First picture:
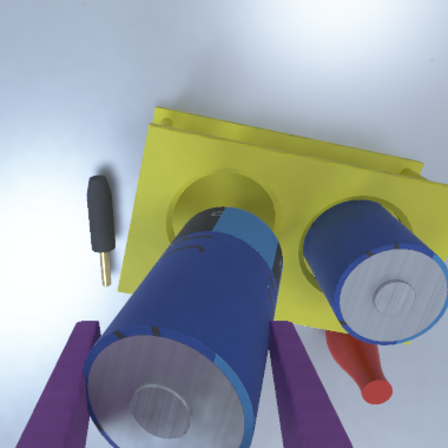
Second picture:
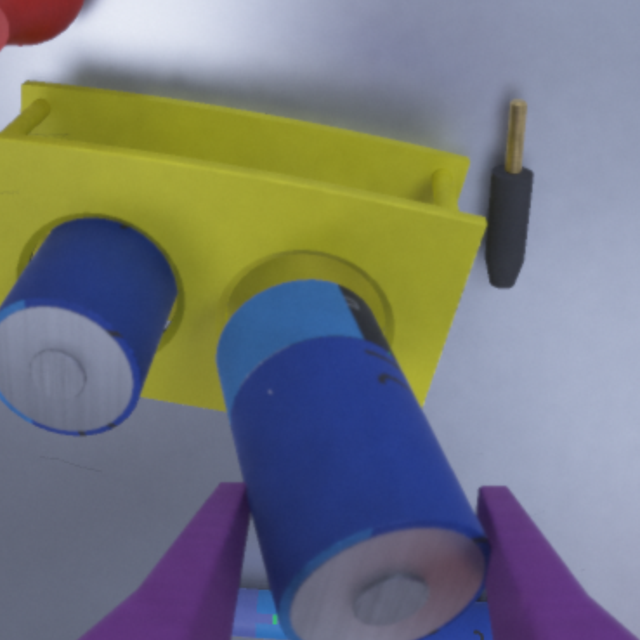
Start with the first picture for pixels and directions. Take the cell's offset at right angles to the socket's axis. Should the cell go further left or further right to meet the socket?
right

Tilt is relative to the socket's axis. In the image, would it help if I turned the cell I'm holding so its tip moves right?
No

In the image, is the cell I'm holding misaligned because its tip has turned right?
Yes

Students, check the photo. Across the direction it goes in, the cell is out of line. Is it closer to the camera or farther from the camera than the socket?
Farther

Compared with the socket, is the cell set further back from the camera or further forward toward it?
Further back

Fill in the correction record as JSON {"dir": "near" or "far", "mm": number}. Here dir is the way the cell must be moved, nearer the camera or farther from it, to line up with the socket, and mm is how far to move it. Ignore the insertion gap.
{"dir": "near", "mm": 4.5}

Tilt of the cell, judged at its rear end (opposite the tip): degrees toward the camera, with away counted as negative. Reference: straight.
4.9°

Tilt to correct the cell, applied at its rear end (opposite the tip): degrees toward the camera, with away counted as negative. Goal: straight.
-4.9°
